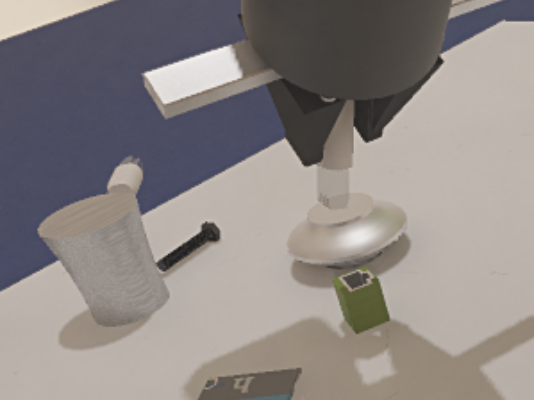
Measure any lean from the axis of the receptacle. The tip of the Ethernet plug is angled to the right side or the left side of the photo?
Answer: It is angled to the left side.

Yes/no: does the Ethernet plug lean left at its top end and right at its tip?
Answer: no
